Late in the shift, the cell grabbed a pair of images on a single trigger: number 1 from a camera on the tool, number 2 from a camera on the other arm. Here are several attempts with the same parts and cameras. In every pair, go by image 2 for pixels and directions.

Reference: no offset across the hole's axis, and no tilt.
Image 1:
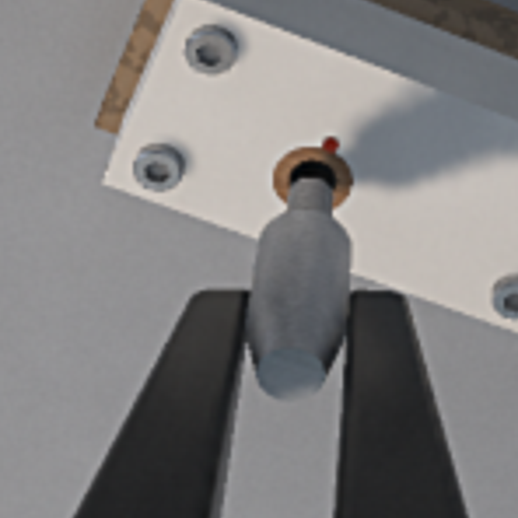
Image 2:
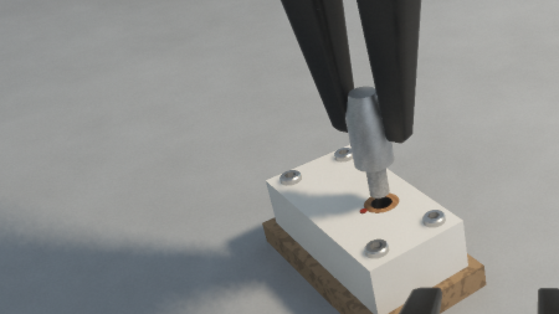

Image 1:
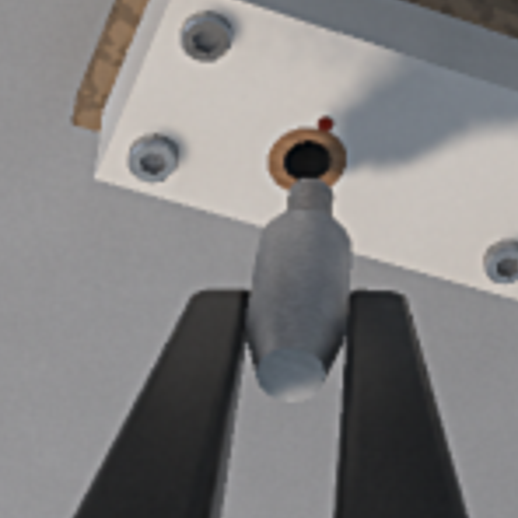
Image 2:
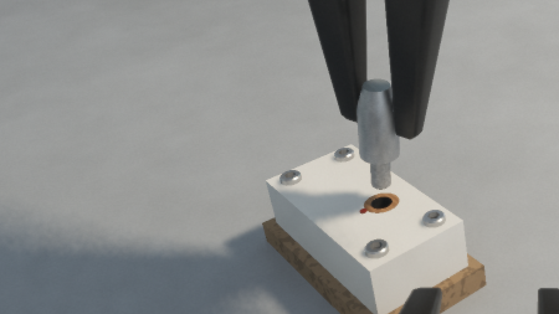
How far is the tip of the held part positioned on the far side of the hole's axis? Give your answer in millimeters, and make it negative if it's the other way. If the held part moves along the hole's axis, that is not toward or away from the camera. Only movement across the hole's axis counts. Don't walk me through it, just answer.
+1.1

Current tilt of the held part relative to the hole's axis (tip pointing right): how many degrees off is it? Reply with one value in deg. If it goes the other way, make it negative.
-5

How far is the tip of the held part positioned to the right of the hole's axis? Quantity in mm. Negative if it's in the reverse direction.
+0.7

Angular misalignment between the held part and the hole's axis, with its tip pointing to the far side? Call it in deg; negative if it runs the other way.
+5
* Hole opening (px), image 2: (381, 202)
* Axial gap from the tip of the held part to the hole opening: 4.9 mm
